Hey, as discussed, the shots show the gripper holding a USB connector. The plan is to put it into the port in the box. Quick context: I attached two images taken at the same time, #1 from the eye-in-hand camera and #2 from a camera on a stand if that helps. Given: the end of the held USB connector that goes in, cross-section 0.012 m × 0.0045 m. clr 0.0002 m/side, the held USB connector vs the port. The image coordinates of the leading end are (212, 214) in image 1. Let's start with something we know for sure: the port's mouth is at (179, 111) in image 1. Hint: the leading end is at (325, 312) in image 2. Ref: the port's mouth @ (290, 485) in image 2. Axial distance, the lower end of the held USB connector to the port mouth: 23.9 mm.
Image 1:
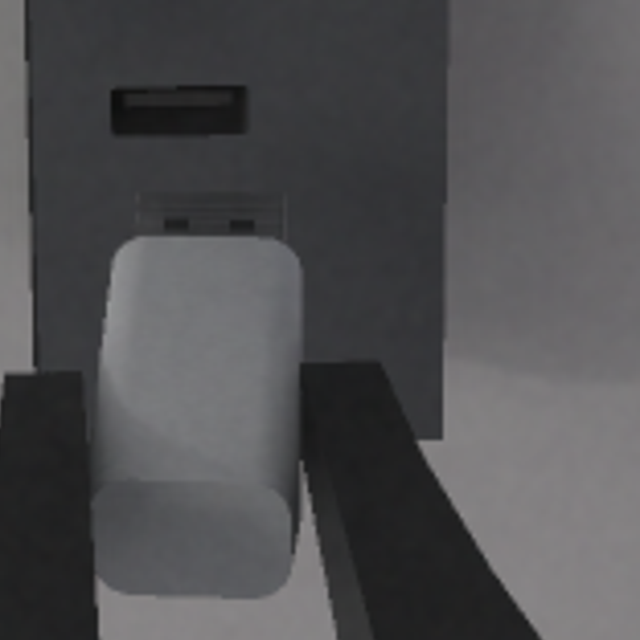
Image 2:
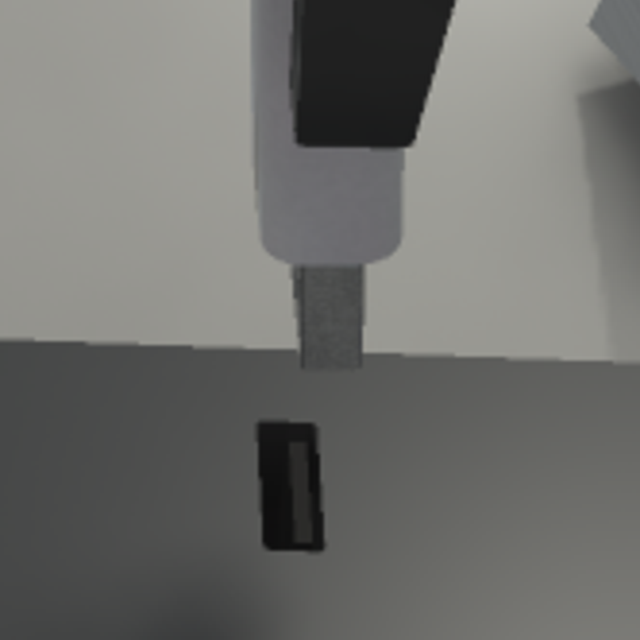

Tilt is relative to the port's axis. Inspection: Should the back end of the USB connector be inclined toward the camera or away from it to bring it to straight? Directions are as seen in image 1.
The back end should be inclined 4° toward the camera.
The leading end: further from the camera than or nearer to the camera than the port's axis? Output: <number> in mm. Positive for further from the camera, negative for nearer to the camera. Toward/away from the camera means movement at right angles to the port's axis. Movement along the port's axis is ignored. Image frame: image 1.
-0.2
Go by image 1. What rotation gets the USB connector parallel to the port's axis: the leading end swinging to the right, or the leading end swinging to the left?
left
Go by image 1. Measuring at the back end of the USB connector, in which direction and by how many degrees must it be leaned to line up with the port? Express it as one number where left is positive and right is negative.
-7°
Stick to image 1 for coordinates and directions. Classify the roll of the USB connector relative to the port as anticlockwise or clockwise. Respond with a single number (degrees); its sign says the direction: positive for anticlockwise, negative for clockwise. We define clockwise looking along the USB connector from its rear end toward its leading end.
1
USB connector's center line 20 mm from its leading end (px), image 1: (203, 344)
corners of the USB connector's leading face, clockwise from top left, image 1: (138, 189), (285, 191), (286, 239), (139, 238)
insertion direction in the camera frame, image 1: [0.02, -0.25, 0.97]
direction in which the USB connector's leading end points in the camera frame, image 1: [0.12, -0.34, 0.93]
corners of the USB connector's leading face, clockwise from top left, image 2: (289, 255), (349, 253), (363, 371), (301, 373)
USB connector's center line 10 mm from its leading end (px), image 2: (326, 217)
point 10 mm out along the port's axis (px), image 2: (302, 410)
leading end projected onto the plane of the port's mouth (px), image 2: (295, 498)
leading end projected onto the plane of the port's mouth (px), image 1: (192, 107)
